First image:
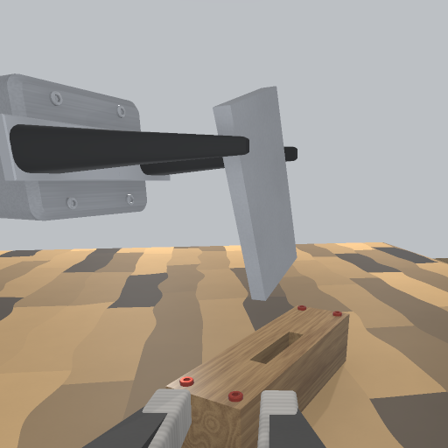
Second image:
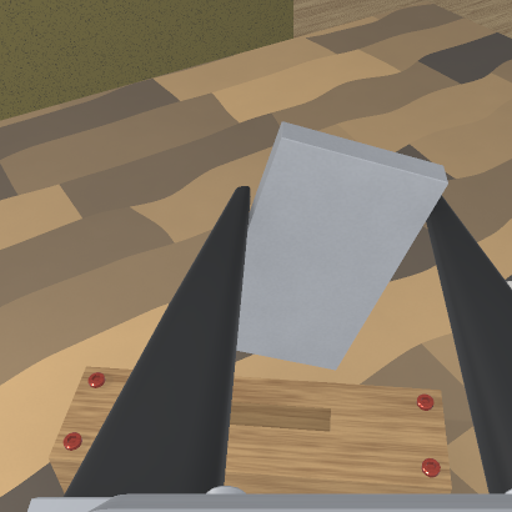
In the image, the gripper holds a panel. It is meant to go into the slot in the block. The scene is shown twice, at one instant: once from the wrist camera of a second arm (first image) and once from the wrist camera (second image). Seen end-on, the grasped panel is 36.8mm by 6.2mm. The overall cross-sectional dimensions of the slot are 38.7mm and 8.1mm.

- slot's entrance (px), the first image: (278, 346)
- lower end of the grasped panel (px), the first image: (276, 277)
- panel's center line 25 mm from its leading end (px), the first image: (267, 222)
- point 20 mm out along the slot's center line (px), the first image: (279, 305)
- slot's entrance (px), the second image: (268, 415)
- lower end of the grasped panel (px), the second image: (272, 348)
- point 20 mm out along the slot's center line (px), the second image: (265, 375)
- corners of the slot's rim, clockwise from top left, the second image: (208, 400), (331, 408), (329, 431), (203, 422)
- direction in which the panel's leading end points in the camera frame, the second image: [-0.31, 0.72, 0.62]
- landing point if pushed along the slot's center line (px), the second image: (275, 417)
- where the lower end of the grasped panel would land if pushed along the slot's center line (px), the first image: (275, 347)
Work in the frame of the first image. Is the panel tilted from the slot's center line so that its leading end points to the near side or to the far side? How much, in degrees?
16° to the far side
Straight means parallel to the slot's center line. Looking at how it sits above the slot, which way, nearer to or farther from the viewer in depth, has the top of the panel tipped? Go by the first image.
Toward the viewer
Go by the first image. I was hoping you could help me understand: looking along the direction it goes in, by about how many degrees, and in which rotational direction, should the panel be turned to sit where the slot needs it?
5° clockwise
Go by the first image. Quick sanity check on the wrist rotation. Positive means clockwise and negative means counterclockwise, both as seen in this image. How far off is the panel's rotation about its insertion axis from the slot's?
-5°
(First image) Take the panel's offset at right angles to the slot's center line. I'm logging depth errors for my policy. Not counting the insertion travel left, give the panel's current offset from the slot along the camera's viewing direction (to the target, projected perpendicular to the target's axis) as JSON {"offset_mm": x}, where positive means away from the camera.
{"offset_mm": -1.8}
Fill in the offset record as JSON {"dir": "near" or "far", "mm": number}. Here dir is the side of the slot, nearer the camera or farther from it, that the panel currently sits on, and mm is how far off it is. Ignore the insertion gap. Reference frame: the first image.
{"dir": "near", "mm": 1.8}
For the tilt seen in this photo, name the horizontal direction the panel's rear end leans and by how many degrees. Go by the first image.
Left, 8°
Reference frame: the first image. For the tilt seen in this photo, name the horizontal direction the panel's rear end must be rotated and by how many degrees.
Right, 8°
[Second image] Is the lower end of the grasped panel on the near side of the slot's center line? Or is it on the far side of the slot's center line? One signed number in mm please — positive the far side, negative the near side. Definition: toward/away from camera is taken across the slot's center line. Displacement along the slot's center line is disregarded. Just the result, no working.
-0.9
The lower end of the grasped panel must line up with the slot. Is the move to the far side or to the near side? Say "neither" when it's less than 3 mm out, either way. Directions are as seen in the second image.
neither
